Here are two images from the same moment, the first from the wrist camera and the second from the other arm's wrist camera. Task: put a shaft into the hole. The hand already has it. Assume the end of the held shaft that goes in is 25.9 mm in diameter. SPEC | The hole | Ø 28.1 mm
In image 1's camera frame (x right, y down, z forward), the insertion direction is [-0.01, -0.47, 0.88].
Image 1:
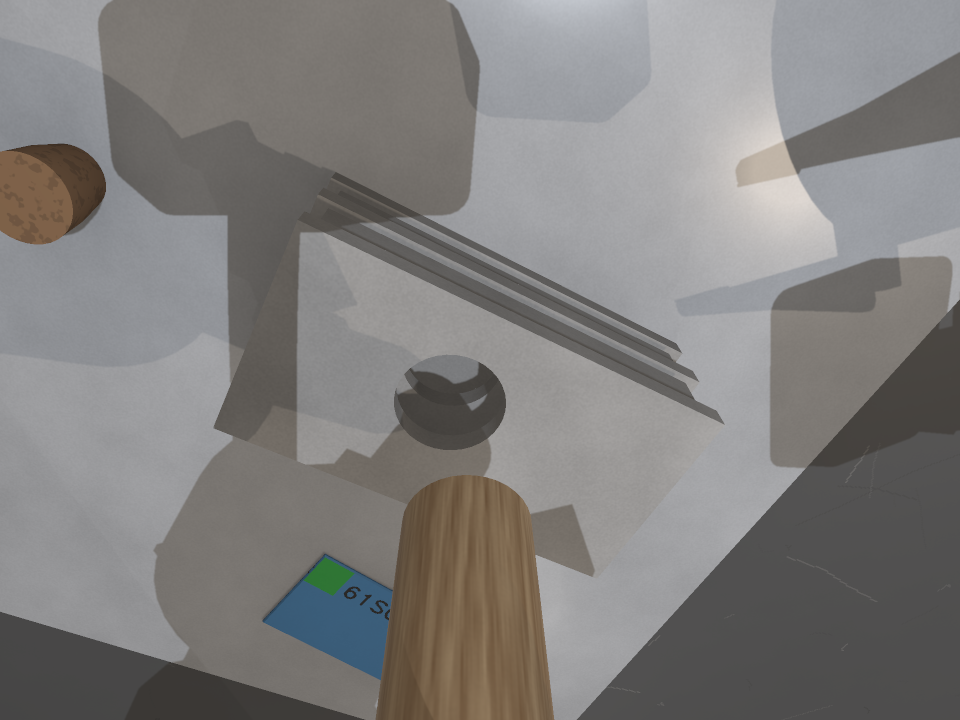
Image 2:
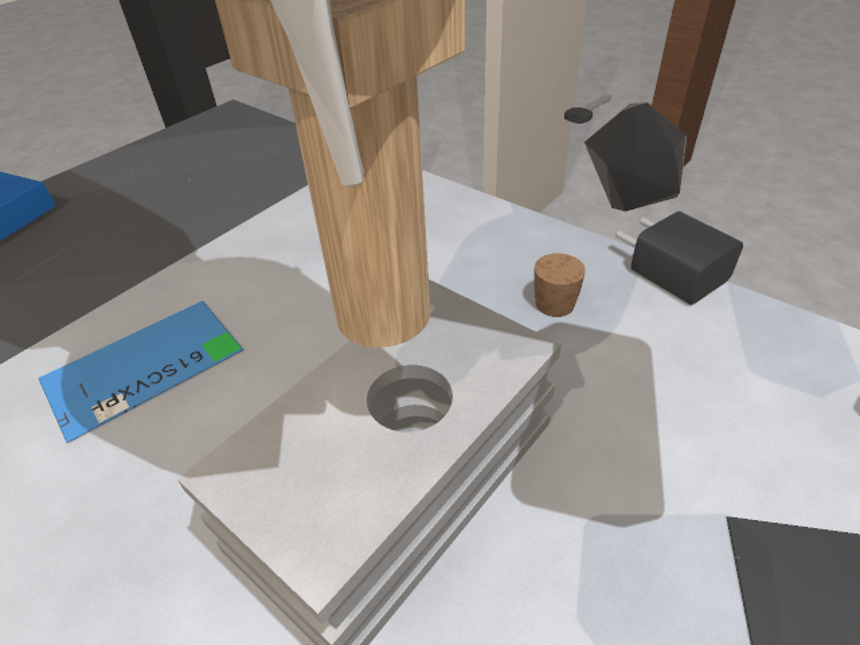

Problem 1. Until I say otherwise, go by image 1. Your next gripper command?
Shift the shaft 5 mm to the left and 3 mm toward the viewer. Then guide it straight in.
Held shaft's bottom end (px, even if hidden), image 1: [467, 519]
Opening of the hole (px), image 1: [450, 404]
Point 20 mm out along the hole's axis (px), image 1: [447, 451]
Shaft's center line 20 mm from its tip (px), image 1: [466, 597]
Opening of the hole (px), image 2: [409, 396]
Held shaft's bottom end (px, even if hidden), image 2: [384, 319]
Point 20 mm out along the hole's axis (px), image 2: [405, 354]
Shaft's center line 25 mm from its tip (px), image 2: [374, 245]
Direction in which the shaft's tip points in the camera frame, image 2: [0.04, 0.73, 0.69]
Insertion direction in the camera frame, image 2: [0.04, 0.73, 0.69]
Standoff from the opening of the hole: 38 mm
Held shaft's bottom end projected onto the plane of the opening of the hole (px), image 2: [395, 405]
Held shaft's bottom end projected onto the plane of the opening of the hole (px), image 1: [468, 416]
